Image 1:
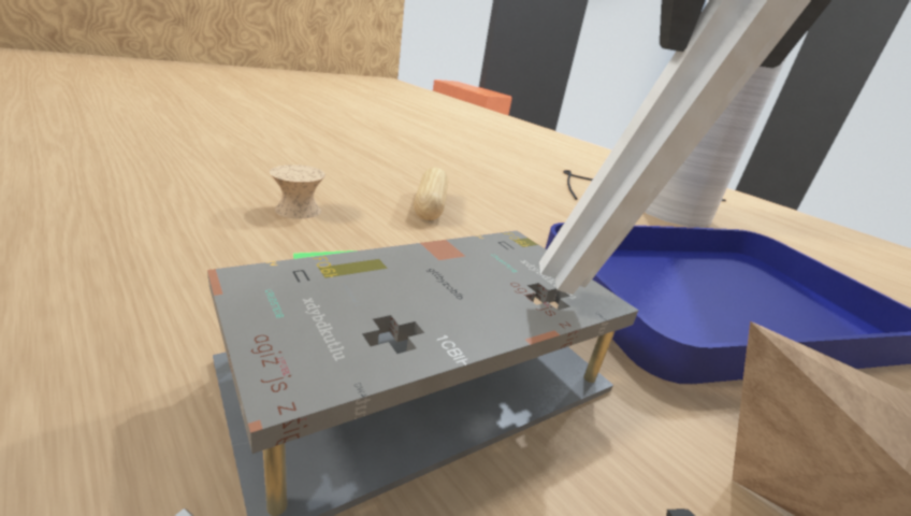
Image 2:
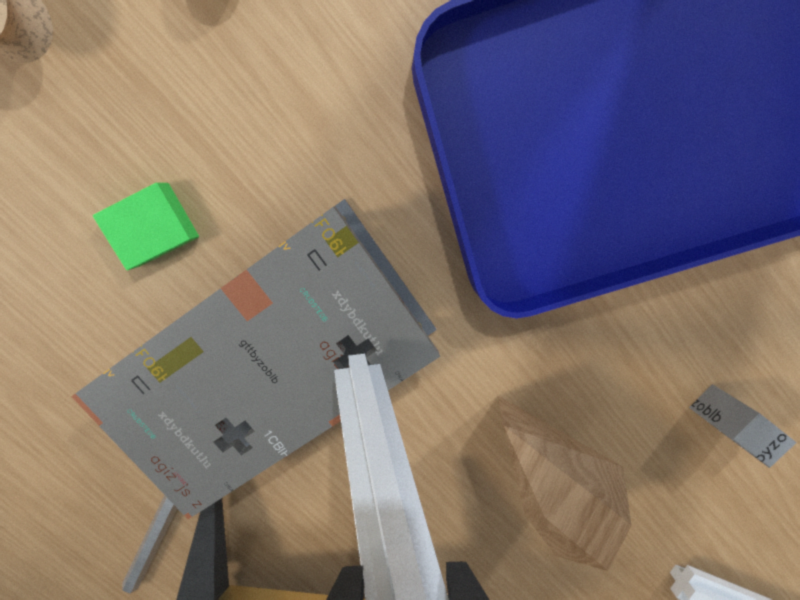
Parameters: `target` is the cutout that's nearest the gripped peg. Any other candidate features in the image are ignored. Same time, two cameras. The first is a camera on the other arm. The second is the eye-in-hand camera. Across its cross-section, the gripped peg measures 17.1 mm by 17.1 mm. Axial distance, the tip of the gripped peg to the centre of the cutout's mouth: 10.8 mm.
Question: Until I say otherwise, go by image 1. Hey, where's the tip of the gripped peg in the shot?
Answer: (562, 274)

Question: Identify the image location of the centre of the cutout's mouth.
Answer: (548, 295)

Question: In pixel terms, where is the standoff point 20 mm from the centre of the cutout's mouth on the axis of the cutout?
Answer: (562, 247)

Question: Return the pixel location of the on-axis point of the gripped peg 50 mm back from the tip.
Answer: (648, 154)

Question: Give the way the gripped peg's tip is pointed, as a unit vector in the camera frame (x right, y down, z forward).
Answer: [-0.33, 0.70, 0.64]

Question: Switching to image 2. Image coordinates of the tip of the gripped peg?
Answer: (357, 373)

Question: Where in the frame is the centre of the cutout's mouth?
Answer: (355, 356)

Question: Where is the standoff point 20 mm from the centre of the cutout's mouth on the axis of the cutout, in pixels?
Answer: (350, 376)

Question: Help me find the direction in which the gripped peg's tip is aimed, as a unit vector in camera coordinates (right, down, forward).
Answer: [-0.20, -0.46, 0.86]

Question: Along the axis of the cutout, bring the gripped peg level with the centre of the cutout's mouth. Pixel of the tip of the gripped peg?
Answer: (359, 362)

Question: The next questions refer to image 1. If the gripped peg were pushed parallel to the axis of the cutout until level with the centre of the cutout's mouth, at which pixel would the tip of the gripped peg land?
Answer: (554, 300)

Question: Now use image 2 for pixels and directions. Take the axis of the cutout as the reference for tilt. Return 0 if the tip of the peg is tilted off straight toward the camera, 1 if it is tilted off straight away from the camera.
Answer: 0

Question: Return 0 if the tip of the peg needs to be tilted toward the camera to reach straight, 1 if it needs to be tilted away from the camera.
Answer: 1

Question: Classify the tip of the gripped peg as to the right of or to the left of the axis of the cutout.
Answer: right

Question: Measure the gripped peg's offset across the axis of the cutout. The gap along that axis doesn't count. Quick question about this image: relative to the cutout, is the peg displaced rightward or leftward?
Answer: It's displaced rightward.

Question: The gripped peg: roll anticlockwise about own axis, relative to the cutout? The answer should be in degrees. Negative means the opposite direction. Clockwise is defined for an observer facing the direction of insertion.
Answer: -33

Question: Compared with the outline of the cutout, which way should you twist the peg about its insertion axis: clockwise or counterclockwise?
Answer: Twist it counterclockwise.

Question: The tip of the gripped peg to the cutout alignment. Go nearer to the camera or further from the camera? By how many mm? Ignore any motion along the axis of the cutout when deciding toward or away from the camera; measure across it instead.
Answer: nearer, 2.3 mm

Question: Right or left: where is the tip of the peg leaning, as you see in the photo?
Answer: left

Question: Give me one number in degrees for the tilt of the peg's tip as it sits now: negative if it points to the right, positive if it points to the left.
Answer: +14°

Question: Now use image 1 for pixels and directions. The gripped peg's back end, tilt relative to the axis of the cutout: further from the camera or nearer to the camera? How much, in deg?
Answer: nearer, 10°
